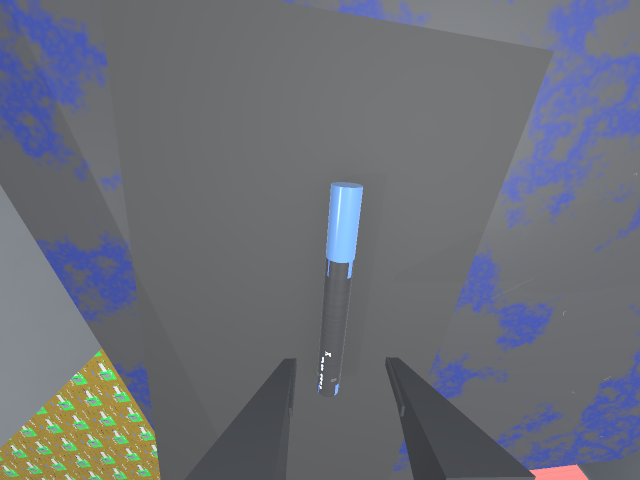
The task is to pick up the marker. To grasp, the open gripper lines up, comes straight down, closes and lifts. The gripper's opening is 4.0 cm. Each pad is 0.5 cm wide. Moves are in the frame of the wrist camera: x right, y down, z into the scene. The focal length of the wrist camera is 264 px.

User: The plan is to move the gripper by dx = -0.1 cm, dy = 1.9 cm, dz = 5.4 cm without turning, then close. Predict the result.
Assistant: It's held firmly, and lifts cleanly.
